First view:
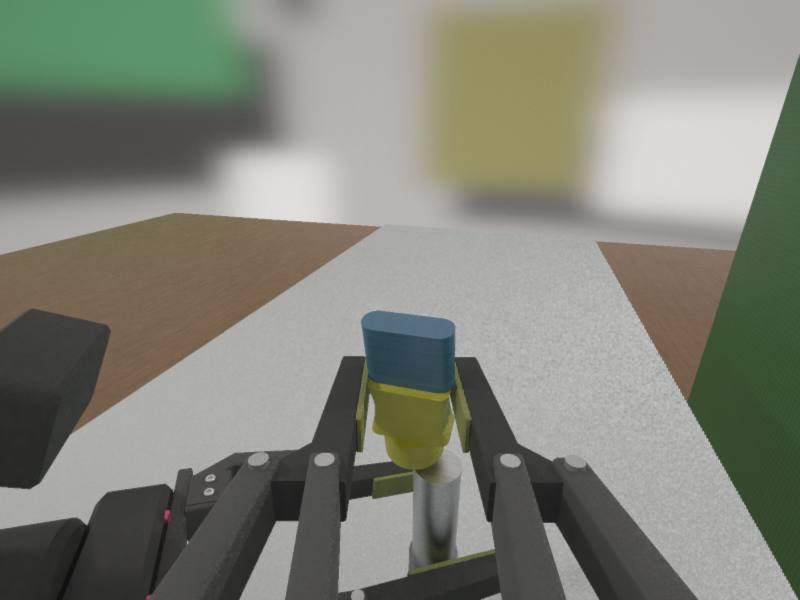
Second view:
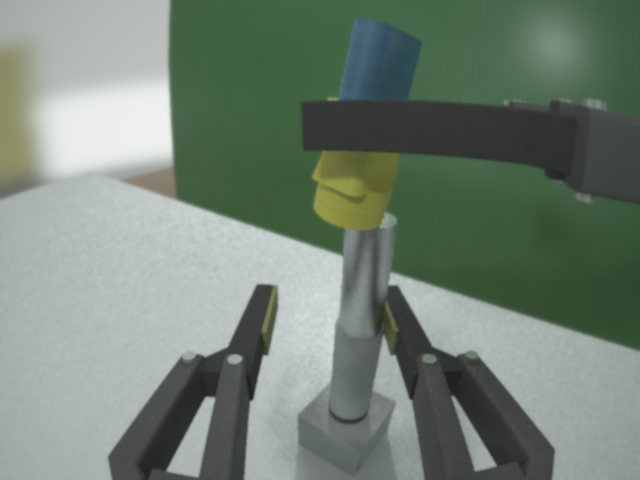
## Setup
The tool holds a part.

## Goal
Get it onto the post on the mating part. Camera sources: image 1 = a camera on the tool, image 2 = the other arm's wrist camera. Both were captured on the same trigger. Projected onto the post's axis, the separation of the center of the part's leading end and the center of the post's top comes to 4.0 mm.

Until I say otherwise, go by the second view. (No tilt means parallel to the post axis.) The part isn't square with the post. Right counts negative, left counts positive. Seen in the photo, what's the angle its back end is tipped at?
-9.8°
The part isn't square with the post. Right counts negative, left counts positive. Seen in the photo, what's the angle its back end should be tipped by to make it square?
9.8°
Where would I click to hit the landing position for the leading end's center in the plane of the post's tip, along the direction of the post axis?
(347, 224)
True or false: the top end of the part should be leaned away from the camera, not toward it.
True
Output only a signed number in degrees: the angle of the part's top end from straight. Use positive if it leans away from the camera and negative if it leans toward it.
-5.5
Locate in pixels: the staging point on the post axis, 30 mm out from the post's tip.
(378, 131)
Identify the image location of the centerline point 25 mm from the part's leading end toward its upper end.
(366, 138)
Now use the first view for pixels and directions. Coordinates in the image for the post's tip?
(437, 464)
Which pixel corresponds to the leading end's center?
(414, 444)
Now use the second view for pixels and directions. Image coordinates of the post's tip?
(371, 218)
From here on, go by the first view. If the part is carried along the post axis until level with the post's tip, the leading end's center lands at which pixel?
(414, 452)
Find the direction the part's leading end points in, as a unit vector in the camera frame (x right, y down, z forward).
[0.06, 0.84, 0.55]
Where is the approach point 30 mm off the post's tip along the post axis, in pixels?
(440, 398)
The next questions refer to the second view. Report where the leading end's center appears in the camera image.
(348, 212)
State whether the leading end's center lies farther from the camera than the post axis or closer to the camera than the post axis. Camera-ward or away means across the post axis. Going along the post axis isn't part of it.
closer
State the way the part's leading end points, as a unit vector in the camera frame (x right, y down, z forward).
[-0.18, 0.84, 0.52]
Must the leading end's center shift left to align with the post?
no
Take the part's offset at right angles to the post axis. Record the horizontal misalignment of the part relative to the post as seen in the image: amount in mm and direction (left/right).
7.9 mm left
